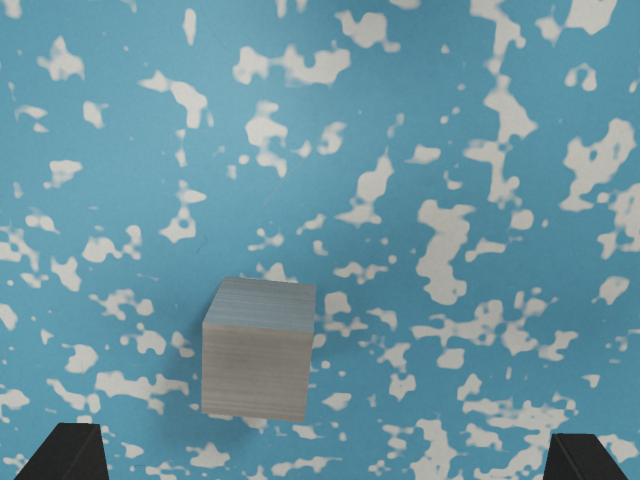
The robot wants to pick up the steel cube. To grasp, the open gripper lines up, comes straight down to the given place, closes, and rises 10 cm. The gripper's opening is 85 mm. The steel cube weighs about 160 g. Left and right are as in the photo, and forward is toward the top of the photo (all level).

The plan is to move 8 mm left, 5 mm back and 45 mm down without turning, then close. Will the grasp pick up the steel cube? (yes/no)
yes

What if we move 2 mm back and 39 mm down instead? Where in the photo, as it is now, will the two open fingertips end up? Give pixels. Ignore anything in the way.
(168, 360) and (484, 366)

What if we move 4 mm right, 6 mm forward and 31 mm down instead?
(171, 350) and (512, 356)
